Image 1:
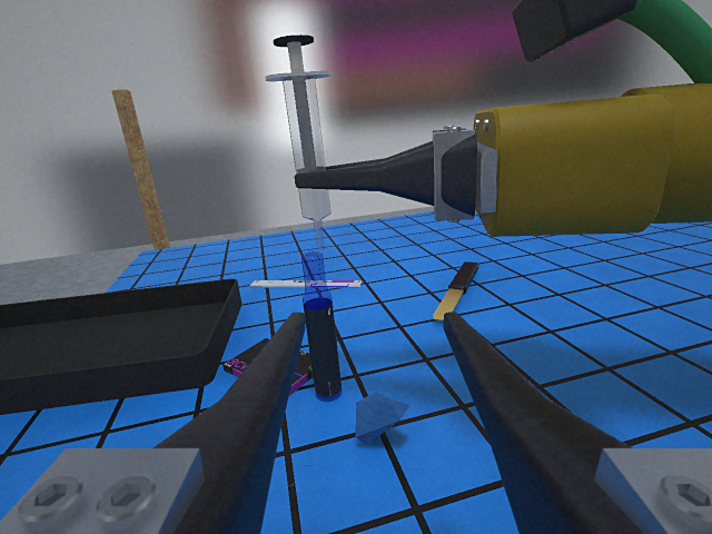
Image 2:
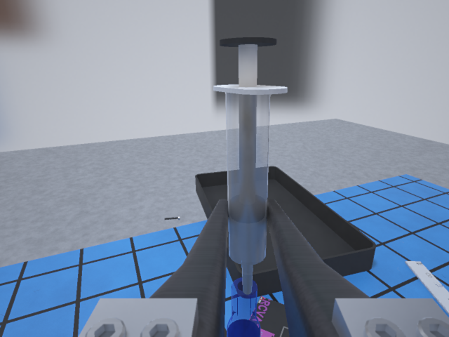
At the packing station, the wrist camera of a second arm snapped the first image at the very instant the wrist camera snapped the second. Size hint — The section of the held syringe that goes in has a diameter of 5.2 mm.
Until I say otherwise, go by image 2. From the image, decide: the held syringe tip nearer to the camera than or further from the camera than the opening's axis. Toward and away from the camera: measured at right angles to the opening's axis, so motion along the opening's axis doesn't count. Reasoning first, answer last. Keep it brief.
Image 2: lower end at (247, 291), opening at (244, 285)
Image 1: lower end at (321, 249), opening at (311, 254)
Let g be the gap along the axis, d the offset away from image 2's camera, and s the offset to the right in image 2
s ≈ 1.4 mm
In image 2 it looks -2.1 mm out along the axis: 0.73 g + 0.68 d = -2.1
In image 1 it looks 5.7 mm across the axis (right is positive): -0.93 d + 0.36 s = 5.7
Solving: g = 2.3 mm, d = -5.6 mm
Answer: nearer
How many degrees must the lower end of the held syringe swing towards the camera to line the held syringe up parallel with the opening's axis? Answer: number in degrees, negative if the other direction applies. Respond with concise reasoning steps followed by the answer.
If it were straight, the held syringe would be seen about 46° from end-on
It's seen about 47° from end-on
Its rear end leans 47 - 46 = 1° further from the camera, so its lower end points nearer to the camera
Answer: -1
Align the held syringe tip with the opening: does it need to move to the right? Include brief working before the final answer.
Lower end at (247, 291), opening at (244, 285)
Gap along the axis ≈ 2.3 mm
Pushed straight in, it lands at (247, 295)
Its miss has a component of 2.9 px to the right
Scale that way ≈ 2.13 px/mm
Offset = 2.9 / 2.13 = 1.4 mm
Answer: no
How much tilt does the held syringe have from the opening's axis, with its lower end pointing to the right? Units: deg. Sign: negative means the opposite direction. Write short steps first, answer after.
Lower end at (247, 291)
50 mm back along its center line: (247, 190)
If it were straight, that would be at (249, 191)
The difference has a component of 1.9 px to the left
At about 2.52 px/mm, that's 1.9 / 2.52 = 0.8 mm
Its rear end leans asin(0.8 / 50) = 1° that way, so its lower end points to the right
Answer: 1
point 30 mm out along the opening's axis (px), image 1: (305, 202)
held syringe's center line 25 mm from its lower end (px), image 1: (315, 206)
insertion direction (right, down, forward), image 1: [0.08, 0.94, 0.34]
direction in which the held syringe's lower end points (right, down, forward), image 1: [0.10, 0.93, 0.35]
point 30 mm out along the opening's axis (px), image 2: (245, 231)
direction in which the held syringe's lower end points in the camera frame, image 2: [0.01, 0.94, 0.33]
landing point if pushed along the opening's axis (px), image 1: (321, 253)
